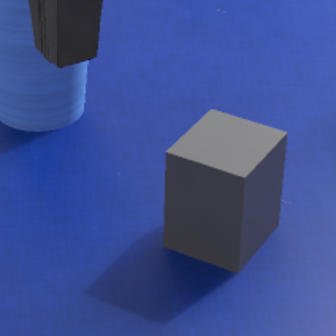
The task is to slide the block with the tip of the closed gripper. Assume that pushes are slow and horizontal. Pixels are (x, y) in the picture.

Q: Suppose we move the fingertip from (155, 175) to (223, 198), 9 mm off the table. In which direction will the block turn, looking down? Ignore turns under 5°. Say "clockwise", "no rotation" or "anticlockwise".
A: clockwise

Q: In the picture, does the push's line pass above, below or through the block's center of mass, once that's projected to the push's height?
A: Above it
